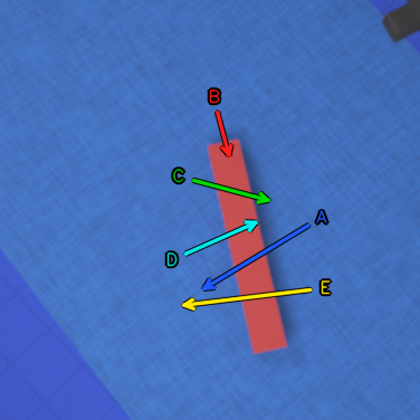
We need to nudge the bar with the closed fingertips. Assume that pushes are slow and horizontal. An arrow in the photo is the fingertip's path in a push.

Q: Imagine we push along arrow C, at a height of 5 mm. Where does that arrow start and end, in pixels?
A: From (193, 180) to (267, 200)

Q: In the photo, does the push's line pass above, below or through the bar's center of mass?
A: Above it

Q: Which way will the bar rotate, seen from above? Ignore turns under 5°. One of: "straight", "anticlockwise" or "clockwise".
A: clockwise
